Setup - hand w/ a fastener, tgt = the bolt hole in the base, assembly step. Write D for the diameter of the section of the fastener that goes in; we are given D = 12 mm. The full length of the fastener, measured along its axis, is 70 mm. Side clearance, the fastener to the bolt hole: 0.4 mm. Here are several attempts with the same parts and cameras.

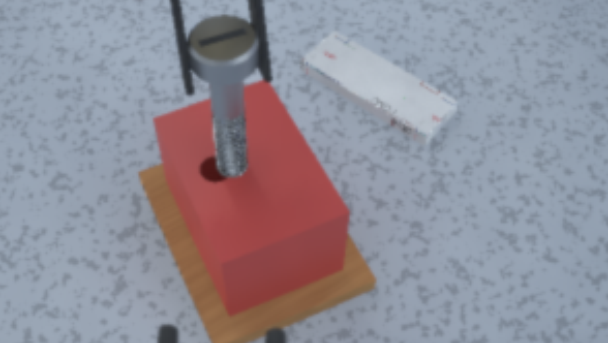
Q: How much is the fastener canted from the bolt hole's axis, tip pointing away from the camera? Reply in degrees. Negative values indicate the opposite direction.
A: 1
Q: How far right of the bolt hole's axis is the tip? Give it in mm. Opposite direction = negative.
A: 6
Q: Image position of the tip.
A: (232, 165)
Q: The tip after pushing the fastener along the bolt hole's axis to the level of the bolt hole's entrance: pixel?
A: (232, 166)

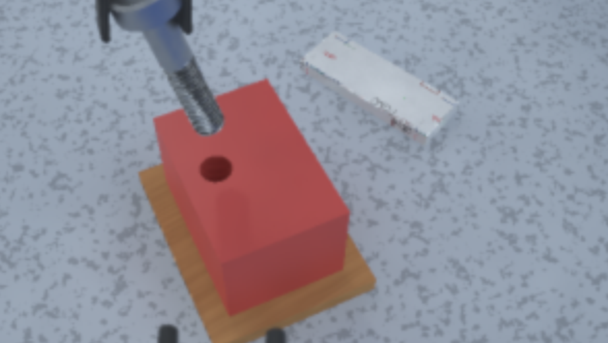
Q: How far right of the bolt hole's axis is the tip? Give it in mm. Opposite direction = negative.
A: 0
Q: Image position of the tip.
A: (209, 124)
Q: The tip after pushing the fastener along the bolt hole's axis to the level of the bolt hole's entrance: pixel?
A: (214, 164)

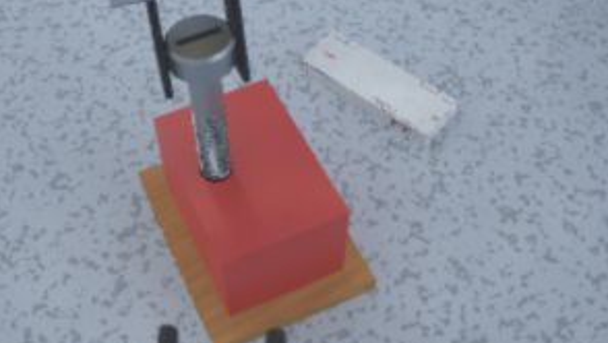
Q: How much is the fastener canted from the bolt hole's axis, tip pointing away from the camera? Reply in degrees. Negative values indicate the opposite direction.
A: 0
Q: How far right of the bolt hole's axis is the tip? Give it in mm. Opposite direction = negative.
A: 0
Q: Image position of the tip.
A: (216, 167)
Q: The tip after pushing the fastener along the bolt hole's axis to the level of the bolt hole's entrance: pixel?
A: (216, 168)

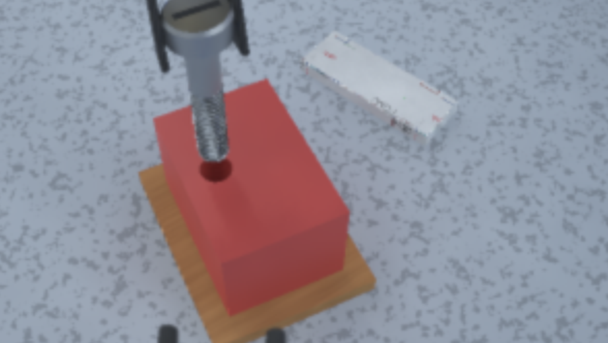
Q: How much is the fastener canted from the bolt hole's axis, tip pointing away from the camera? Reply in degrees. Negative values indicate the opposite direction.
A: 0
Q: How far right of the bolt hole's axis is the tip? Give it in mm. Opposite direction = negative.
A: 0
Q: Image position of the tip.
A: (213, 149)
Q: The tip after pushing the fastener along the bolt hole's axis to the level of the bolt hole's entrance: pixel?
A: (216, 168)

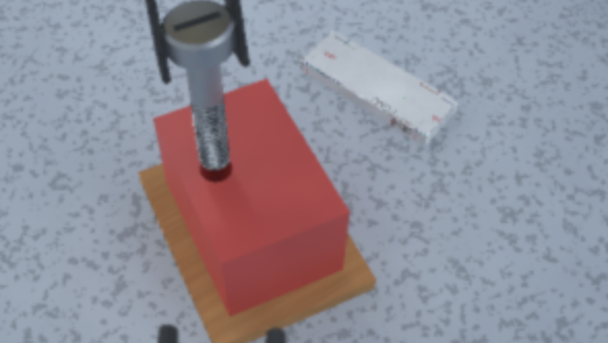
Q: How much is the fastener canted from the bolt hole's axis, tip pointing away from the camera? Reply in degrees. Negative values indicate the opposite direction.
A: 0
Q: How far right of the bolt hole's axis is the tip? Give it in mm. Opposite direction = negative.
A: 0
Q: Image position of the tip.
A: (214, 157)
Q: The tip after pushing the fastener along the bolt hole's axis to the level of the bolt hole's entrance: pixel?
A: (216, 169)

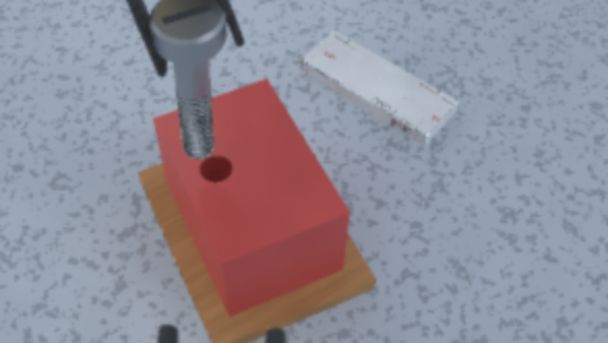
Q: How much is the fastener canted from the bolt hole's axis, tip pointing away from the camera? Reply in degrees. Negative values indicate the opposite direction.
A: 4
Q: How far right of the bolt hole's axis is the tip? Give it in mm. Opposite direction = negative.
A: -5
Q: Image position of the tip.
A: (198, 146)
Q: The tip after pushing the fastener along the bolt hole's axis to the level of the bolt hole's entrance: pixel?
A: (202, 171)

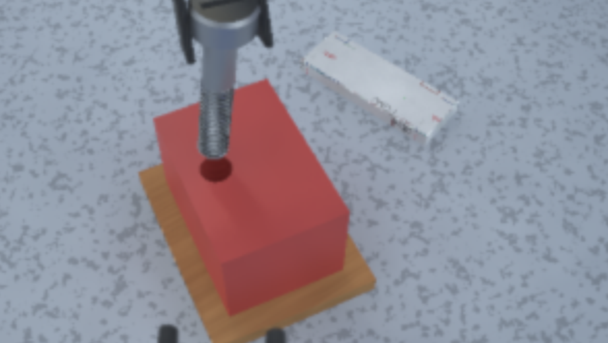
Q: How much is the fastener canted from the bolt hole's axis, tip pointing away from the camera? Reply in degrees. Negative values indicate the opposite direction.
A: -2
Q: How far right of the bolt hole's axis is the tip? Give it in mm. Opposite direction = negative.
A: 0
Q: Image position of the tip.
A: (213, 147)
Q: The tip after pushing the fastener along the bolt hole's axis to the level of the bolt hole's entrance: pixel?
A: (215, 165)

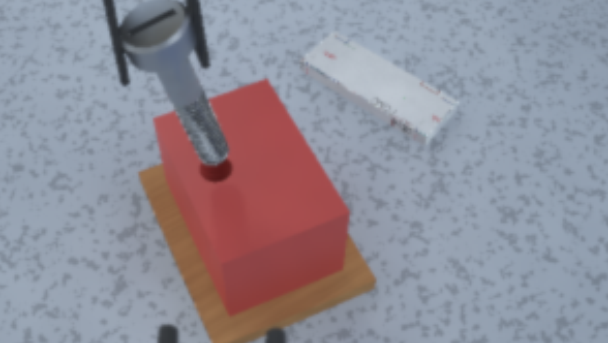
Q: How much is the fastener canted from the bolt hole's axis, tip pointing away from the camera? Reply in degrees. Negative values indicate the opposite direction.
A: 1
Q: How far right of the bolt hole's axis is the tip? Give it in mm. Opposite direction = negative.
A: 0
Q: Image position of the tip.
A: (214, 152)
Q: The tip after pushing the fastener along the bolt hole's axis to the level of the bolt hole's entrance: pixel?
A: (217, 174)
